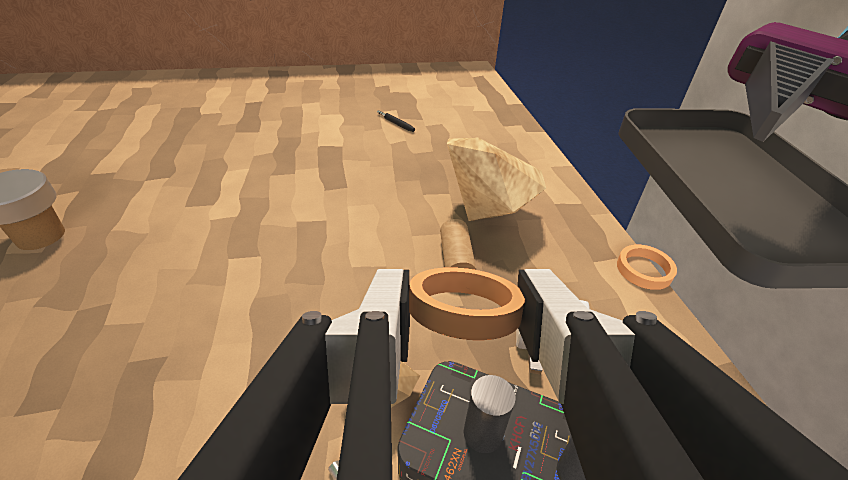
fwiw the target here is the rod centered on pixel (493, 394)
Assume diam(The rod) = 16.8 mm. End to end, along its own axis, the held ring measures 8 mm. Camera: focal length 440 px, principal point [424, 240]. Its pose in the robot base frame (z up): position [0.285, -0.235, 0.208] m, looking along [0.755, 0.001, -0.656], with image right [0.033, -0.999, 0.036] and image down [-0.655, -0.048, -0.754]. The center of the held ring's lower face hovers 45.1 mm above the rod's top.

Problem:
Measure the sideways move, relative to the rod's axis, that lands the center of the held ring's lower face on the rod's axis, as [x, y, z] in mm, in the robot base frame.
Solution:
[-2.5, -15.5, 0.0]

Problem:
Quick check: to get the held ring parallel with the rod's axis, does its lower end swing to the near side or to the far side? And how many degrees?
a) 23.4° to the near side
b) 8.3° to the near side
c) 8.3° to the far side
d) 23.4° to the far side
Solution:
d

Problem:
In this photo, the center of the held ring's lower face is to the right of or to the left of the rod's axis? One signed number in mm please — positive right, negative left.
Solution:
-15.7

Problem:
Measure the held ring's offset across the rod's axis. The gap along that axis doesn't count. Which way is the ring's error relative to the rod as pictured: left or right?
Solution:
Left

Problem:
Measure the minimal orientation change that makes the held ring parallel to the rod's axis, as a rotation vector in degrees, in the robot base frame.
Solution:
[-3, -23, 0]

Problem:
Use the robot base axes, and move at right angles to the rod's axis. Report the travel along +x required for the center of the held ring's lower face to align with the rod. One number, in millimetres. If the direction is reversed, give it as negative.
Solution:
-2.5
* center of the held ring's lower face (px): [463, 311]
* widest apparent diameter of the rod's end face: 45 px
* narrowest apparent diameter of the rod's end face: 38 px
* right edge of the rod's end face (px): [515, 400]
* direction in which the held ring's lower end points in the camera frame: [-0.09, 0.95, 0.30]
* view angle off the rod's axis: 31.3°
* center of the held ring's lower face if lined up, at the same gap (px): [513, 319]
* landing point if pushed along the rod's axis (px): [452, 386]
